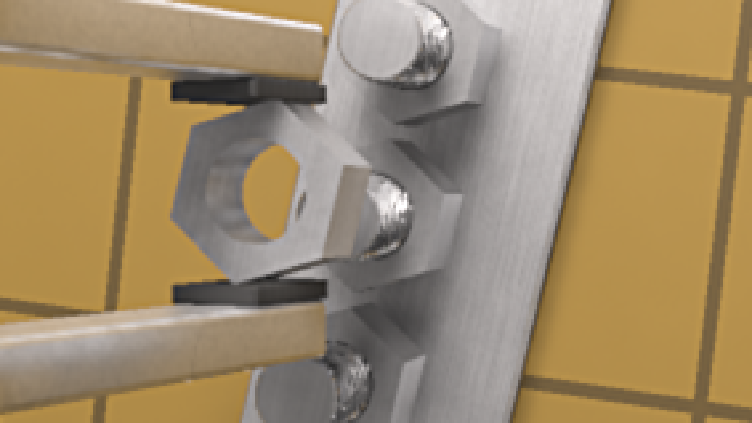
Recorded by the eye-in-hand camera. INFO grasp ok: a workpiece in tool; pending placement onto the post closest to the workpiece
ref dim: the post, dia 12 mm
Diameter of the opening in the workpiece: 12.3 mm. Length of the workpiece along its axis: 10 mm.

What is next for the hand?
Move the workpiece 3.4 mm down in the image and 1.3 mm toward the camera. Then guide it straight on.

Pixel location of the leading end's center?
[289, 192]

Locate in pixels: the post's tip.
[336, 218]

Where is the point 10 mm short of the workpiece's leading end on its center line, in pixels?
[256, 191]

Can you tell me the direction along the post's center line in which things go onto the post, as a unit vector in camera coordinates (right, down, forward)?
[0.17, -0.01, 0.99]

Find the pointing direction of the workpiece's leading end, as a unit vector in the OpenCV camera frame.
[0.17, 0.01, 0.99]

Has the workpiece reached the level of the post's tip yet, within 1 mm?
No

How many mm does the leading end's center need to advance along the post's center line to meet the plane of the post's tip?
12.3 mm

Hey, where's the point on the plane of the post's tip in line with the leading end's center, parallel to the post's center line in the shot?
[326, 192]

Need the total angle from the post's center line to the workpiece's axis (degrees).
1°

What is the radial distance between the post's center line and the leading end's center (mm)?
3.6 mm
